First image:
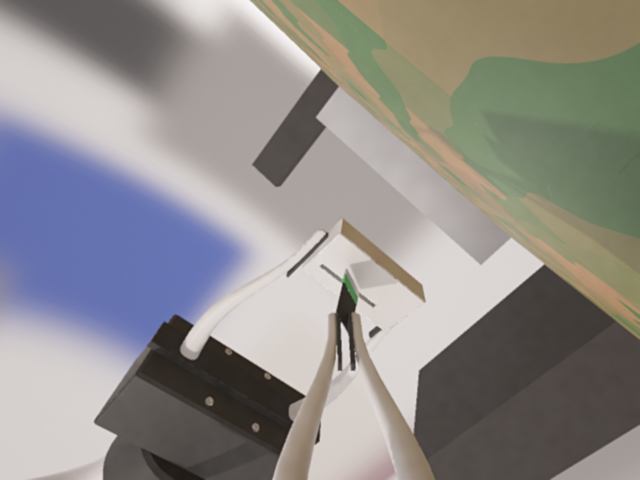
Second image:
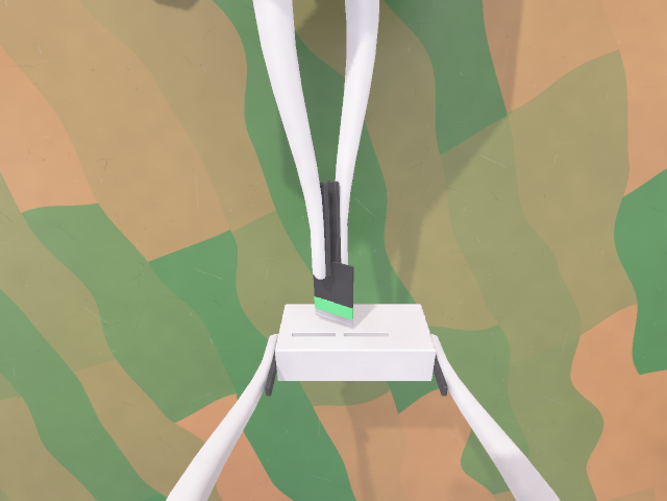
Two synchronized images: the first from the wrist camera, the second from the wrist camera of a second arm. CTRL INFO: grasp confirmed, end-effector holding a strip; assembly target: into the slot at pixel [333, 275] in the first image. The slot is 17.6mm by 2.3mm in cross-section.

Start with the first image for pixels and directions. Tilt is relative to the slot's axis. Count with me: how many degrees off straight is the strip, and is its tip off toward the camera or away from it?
5 degrees, toward the camera.
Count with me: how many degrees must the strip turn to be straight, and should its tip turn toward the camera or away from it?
5 degrees, away from the camera.
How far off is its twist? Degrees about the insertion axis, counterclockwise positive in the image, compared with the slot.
-26
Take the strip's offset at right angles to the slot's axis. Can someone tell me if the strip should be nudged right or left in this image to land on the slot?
It should be nudged left.
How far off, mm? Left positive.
-10 mm
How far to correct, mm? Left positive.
10 mm
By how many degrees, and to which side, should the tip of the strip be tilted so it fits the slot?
5° to the left
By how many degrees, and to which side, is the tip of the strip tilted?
5° to the right
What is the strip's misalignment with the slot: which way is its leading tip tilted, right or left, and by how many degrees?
Right, 5 degrees
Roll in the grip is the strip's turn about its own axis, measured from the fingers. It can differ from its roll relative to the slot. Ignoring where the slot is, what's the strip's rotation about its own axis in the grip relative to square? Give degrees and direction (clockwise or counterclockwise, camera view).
24° counterclockwise
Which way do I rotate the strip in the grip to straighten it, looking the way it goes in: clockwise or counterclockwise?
clockwise
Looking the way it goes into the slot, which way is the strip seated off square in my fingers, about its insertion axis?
Counterclockwise
